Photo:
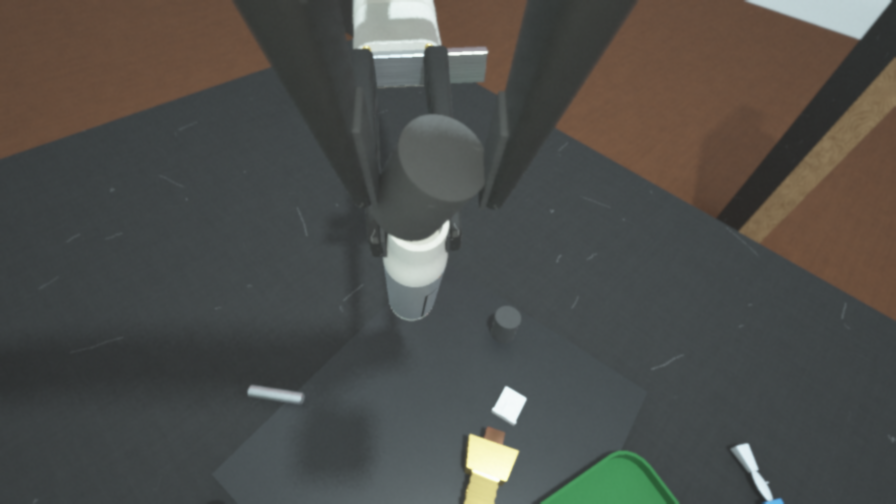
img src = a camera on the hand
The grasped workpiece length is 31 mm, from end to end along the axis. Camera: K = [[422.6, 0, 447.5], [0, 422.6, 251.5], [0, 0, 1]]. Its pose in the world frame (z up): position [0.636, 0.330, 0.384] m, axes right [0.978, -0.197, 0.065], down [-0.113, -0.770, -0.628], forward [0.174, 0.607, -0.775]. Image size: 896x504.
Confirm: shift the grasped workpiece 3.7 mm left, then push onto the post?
Not yet. That move goes the wrong way. Tilt the grasped workpiece's tail end 17.0° left, pivoting on its leading end. Shift the grasped workpiece 3.7 mm right. Then guide it straight on.

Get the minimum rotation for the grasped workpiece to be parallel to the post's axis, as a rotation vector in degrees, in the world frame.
[-3, -16, -6]

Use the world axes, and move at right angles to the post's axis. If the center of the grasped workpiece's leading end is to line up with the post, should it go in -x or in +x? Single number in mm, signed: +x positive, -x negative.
3.7

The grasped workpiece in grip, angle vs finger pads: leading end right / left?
Left
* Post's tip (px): (418, 221)
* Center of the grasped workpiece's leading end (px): (408, 205)
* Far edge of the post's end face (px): (419, 194)
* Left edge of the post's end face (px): (388, 219)
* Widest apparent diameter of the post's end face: 60 px
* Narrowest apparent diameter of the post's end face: 54 px
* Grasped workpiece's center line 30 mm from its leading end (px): (443, 159)
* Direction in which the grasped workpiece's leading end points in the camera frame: [-0.39, 0.30, 0.87]
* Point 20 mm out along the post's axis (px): (420, 195)
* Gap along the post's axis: 13.4 mm
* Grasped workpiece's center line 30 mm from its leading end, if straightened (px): (409, 154)
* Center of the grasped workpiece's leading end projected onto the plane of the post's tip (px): (407, 222)
